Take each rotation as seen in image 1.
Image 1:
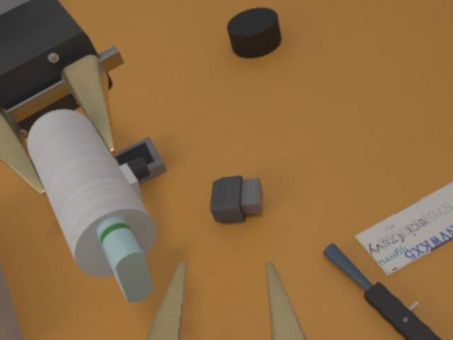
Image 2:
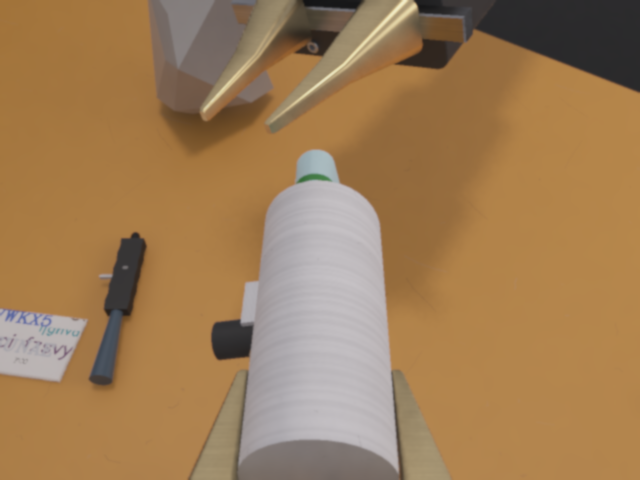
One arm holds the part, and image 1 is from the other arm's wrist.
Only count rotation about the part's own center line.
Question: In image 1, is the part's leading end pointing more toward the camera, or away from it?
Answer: Toward

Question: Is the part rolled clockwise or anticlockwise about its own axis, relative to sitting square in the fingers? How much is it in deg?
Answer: Clockwise, 12.2°
